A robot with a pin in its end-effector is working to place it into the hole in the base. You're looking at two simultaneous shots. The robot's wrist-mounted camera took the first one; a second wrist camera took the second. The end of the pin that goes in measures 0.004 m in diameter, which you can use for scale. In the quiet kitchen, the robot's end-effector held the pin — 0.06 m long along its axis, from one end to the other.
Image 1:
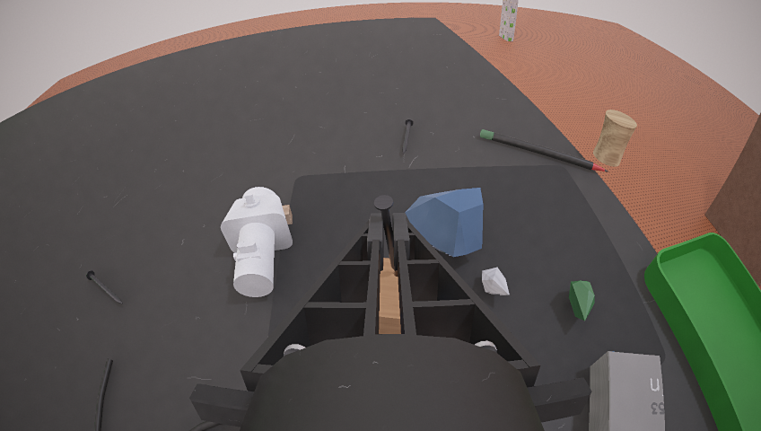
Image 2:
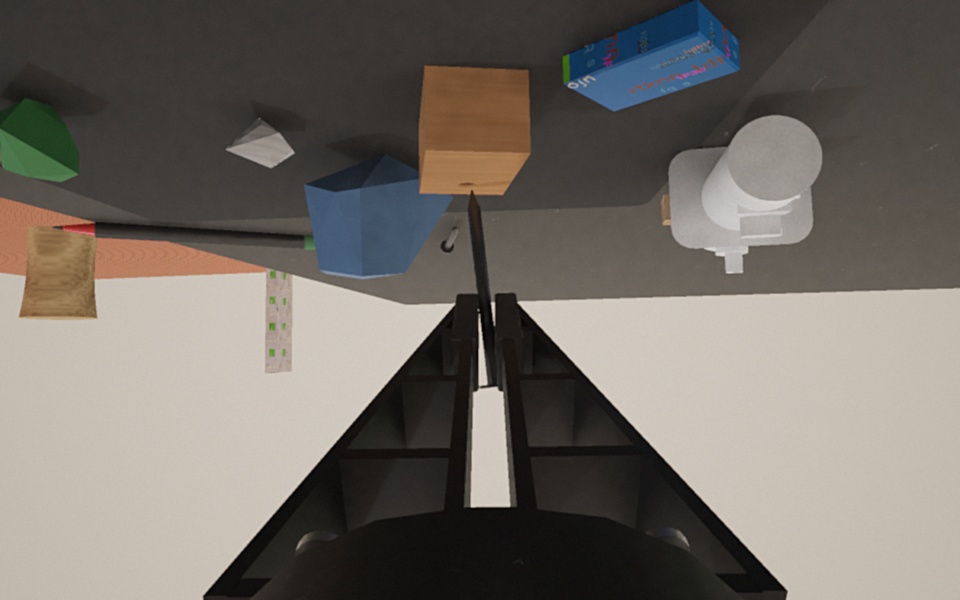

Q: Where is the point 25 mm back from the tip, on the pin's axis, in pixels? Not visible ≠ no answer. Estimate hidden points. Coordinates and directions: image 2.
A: (480, 269)

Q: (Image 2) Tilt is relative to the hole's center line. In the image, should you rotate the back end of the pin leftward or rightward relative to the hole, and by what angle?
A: Leftward, 5°

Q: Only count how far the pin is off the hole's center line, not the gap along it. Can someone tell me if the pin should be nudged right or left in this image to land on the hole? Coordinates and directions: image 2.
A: It should be nudged left.

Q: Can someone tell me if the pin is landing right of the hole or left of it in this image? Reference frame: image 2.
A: It's landing right of it.

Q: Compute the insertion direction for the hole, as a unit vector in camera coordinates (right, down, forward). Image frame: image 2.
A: [-0.02, -1.00, 0.09]

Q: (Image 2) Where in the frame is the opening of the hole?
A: (467, 185)

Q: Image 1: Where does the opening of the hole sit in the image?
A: (397, 272)

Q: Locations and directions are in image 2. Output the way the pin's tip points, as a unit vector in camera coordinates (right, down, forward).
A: [-0.11, -0.98, 0.17]

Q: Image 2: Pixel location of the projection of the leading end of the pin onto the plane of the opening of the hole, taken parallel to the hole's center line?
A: (471, 185)

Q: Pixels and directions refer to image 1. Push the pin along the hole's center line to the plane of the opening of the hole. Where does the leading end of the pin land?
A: (395, 272)

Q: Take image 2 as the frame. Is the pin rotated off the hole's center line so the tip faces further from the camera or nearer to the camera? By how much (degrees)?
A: further, 5°

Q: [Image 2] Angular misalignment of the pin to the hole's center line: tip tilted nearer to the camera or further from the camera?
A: further

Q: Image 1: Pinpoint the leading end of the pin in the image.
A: (395, 270)

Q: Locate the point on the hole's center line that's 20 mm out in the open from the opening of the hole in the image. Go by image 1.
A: (397, 251)

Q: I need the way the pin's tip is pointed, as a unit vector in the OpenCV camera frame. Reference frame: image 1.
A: [0.12, 0.65, 0.75]

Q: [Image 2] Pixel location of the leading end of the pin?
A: (471, 190)

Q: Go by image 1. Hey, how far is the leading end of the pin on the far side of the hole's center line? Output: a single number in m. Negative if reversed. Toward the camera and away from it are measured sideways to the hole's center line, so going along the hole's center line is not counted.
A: +0.0003

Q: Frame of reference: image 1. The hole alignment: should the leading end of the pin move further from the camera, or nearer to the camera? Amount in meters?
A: nearer, 0.0003 m
